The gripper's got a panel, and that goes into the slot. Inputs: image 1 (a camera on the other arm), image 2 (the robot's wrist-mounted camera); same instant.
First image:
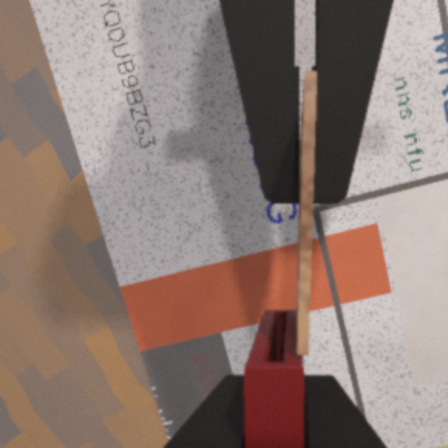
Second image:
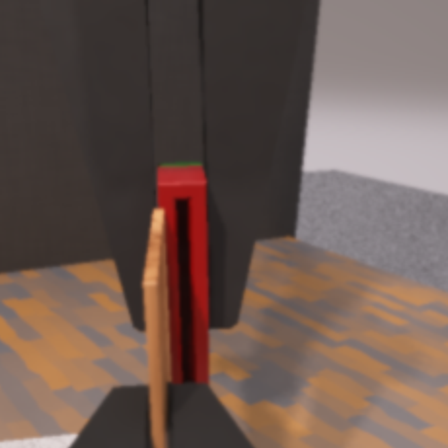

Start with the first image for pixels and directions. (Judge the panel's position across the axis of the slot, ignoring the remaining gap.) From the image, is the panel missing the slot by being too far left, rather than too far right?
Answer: No

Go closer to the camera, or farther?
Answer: Closer.

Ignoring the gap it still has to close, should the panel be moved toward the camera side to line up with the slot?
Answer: Yes

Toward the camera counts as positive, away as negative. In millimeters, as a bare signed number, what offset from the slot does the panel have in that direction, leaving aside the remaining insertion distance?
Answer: -1
